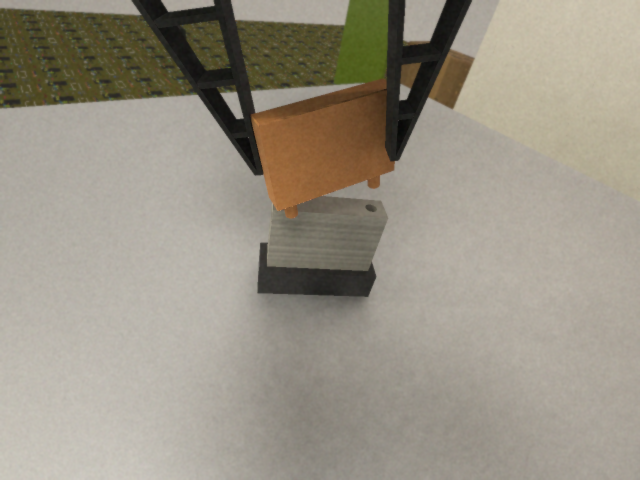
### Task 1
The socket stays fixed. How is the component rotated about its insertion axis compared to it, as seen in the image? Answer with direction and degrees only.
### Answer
counterclockwise 19 degrees
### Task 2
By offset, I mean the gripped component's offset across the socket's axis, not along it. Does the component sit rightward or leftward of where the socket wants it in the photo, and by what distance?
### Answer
Rightward, 1 mm
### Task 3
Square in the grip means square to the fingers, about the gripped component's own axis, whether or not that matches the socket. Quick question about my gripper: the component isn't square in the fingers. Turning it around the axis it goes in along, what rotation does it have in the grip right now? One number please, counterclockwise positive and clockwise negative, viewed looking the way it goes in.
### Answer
23°
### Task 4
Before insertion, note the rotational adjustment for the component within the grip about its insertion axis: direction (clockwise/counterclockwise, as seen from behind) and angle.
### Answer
Clockwise, 23°
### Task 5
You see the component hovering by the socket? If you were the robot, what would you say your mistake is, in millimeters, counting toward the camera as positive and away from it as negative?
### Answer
+6 mm
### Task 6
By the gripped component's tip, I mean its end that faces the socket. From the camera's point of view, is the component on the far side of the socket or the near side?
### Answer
The near side
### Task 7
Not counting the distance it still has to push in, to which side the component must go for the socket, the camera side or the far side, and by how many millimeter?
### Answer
To the far side, 6 mm.
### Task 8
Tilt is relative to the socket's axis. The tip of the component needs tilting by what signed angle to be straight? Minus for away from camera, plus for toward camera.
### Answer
+4°
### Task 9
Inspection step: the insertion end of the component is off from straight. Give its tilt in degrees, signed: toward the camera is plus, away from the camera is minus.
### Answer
-4°
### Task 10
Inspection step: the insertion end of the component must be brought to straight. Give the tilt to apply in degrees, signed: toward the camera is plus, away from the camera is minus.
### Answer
4°
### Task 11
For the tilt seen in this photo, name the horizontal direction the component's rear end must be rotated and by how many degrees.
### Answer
Right, 15°
